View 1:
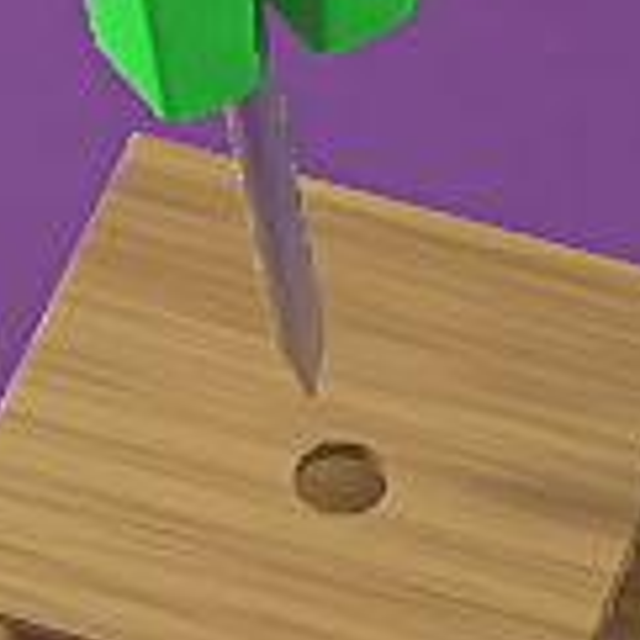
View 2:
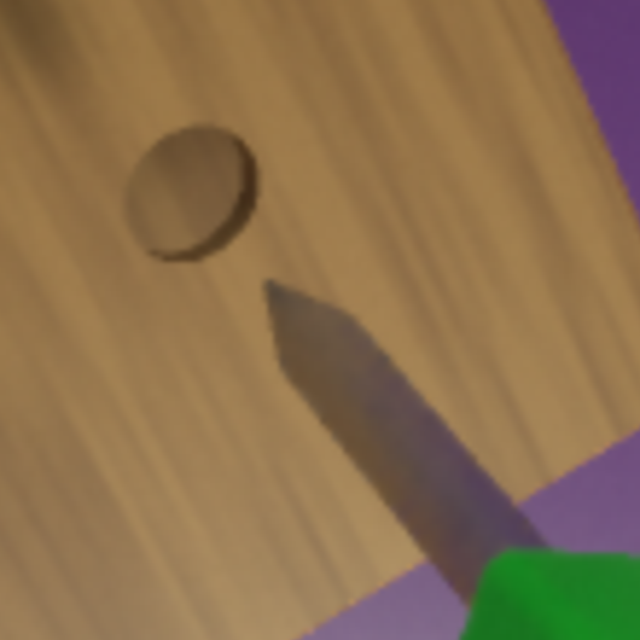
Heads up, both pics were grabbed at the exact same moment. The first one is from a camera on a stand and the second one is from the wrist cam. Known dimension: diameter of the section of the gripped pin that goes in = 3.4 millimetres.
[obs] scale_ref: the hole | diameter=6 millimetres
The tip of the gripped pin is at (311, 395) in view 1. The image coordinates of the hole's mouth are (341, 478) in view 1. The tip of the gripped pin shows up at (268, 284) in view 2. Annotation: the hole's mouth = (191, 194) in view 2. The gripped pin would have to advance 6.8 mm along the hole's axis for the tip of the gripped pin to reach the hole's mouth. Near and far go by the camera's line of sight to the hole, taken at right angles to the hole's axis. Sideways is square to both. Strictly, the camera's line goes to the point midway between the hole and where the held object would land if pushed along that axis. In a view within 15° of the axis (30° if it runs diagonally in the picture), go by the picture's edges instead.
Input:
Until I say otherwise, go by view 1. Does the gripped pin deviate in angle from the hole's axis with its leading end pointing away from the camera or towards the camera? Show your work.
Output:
If it were straight, the gripped pin would be seen about 38° from end-on
It's seen about 49° from end-on
Its rear end leans 49 - 38 = 11° away from the camera, so its leading end points towards the camera
Final answer: Towards

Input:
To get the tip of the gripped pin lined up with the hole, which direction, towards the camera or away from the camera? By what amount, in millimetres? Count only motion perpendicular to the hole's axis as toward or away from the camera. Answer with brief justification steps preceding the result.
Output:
View 1: leading end at (311, 395), hole at (341, 478)
View 2: leading end at (268, 284), hole at (191, 194)
Let g be the gap along the axis, d the offset away from view 1's camera, and s the offset to the right in view 1
s ≈ -1.9 mm
In view 1 it looks 5.1 mm out along the axis: 0.61 g + 0.79 d = 5.1
In view 2 it looks 1.5 mm across the axis (down is positive): 0.99 d - 0.15 s = 1.5
Solving: g = 6.8 mm, d = 1.2 mm
Final answer: Towards, 1.2 mm

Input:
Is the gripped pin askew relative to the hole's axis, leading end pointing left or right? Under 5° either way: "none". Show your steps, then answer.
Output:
Leading end at (311, 395)
20 mm back along its center line: (262, 146)
If it were straight, that would be at (311, 185)
The difference has a component of 50.4 px left
At about 16.9 px/mm, that's 50.4 / 16.9 = 3.0 mm
Its rear end leans asin(3.0 / 20) = 9° that way, so its leading end points right
Final answer: Right
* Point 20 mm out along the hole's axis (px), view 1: (343, 275)
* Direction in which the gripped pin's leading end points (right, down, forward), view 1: [0.17, 0.76, 0.63]
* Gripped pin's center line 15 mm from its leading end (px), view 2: (431, 482)
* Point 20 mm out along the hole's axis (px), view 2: (415, 326)
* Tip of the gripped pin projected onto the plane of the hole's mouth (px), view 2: (201, 242)
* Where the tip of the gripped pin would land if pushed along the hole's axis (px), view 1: (311, 462)
